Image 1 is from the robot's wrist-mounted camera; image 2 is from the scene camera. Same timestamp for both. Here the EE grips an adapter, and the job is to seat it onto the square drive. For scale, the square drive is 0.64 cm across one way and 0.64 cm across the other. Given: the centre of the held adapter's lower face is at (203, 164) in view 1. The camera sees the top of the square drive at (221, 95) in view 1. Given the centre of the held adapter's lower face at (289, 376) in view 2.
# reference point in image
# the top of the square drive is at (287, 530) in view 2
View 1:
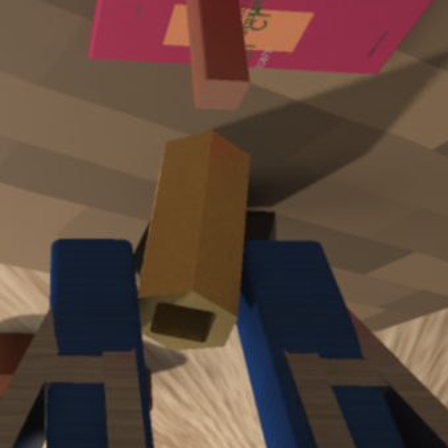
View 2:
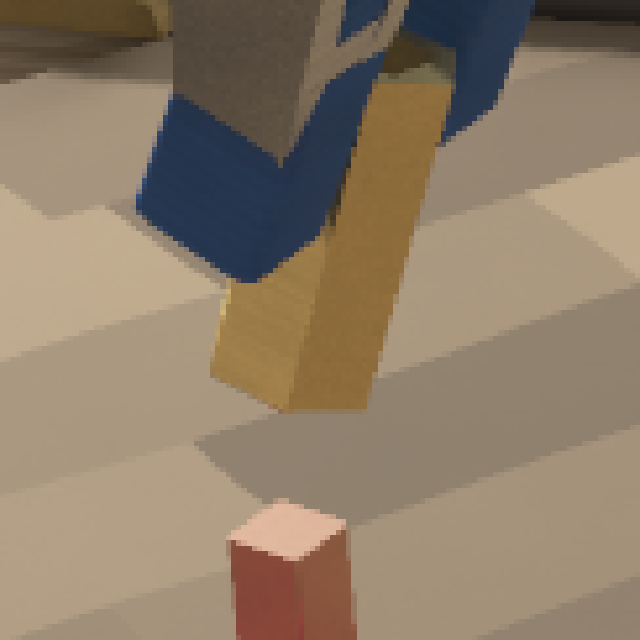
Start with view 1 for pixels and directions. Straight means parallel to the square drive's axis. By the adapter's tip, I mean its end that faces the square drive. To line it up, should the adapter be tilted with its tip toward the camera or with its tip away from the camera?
Tilt it 16° with its tip toward the camera.
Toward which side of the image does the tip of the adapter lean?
Right
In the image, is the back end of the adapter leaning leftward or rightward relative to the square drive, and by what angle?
Leftward, 8°
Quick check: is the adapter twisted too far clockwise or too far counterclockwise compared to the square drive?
counterclockwise
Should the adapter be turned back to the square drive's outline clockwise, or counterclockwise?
clockwise
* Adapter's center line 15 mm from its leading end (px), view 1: (192, 247)
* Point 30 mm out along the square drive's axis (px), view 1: (242, 290)
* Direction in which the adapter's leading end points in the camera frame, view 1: [0.22, -0.79, 0.57]
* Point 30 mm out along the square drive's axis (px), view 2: (254, 161)
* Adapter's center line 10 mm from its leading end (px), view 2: (321, 254)
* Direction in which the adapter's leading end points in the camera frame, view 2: [-0.34, 0.84, 0.43]
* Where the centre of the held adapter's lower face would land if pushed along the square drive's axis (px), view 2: (300, 506)
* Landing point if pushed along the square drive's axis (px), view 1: (197, 99)
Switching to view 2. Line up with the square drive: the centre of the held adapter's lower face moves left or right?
Left
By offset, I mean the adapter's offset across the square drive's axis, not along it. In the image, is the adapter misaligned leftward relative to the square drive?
No
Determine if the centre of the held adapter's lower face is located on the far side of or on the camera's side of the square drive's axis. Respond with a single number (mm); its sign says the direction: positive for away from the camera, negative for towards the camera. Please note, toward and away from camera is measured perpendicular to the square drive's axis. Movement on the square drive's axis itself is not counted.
+3.3
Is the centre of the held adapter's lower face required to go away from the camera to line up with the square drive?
No
